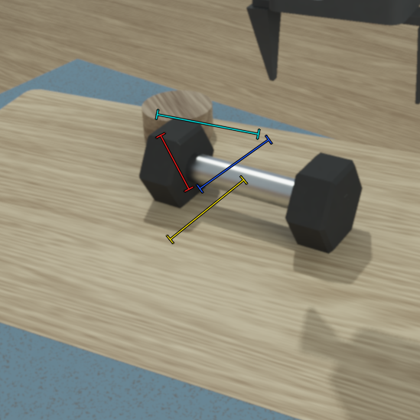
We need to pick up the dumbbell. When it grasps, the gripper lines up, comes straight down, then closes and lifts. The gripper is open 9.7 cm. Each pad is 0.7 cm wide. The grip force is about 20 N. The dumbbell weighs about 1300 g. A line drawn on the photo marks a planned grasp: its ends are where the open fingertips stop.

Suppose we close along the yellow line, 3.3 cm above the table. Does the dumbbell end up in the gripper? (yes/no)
no
